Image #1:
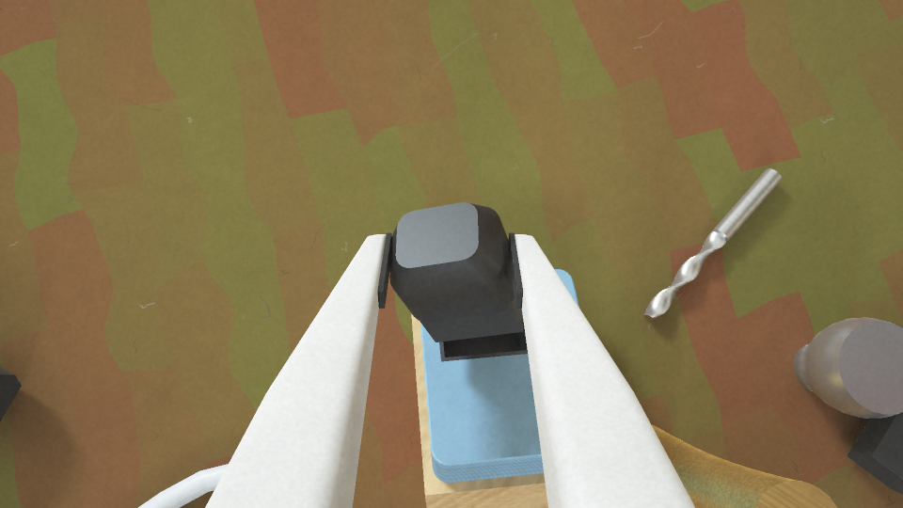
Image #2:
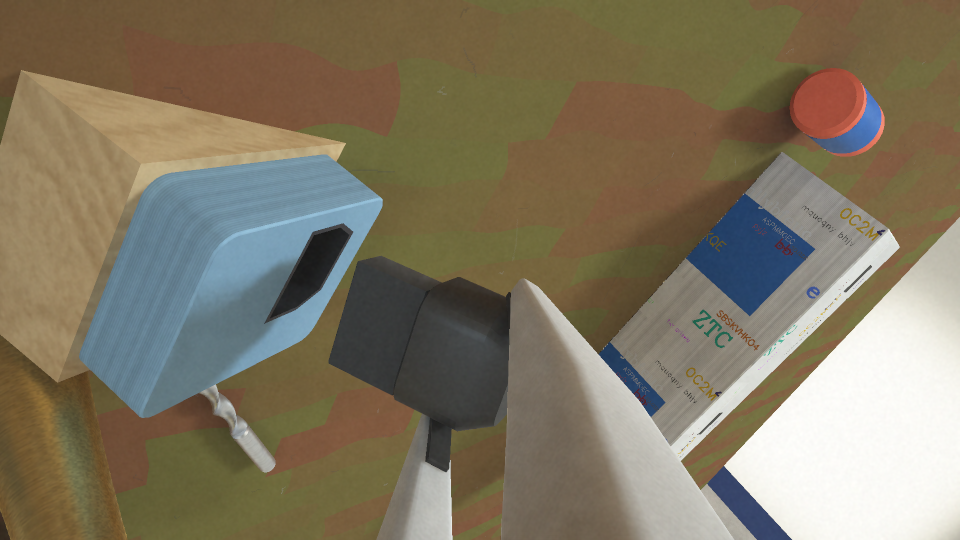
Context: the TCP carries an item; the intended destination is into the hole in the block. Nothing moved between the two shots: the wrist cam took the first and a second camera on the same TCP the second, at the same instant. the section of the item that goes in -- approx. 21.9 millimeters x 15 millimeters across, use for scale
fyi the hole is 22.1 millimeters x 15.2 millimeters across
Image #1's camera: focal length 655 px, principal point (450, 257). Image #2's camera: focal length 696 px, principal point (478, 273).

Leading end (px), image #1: (478, 310)
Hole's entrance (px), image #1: (483, 327)
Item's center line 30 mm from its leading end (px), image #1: (443, 247)
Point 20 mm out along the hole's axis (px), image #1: (486, 290)
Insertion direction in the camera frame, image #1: [0.00, 0.55, 0.84]
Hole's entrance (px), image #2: (313, 269)
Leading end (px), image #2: (361, 305)
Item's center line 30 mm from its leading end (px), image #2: (493, 367)
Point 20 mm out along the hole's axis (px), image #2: (384, 329)
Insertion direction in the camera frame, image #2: [-0.77, -0.61, 0.18]
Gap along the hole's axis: 13.8 mm
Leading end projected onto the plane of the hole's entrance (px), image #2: (312, 264)
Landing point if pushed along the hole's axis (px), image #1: (476, 334)
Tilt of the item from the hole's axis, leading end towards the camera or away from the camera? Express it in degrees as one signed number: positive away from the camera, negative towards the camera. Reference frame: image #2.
8.7
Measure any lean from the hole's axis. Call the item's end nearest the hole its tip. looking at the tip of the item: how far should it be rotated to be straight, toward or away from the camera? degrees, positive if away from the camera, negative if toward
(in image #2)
-8.7°
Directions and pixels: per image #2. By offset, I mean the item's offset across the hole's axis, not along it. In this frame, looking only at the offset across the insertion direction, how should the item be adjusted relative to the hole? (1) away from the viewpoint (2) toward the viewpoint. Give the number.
1
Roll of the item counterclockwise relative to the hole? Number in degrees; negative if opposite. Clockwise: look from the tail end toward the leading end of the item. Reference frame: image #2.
-5.7
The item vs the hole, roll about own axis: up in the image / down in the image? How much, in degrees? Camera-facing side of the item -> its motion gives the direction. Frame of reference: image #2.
Up, 5.7°
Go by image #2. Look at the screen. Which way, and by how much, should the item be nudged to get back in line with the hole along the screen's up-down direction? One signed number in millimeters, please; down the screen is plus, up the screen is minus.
+0.7 mm
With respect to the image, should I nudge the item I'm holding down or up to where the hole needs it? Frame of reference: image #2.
down
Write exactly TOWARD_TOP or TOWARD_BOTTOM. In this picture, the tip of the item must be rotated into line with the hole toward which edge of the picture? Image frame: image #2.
TOWARD_TOP
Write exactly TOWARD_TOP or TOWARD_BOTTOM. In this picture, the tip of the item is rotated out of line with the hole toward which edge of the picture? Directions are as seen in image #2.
TOWARD_BOTTOM
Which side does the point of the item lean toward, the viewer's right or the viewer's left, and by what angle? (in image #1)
The viewer's right, 15.8°
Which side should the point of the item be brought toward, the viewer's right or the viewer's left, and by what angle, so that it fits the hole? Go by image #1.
The viewer's left, 15.8°
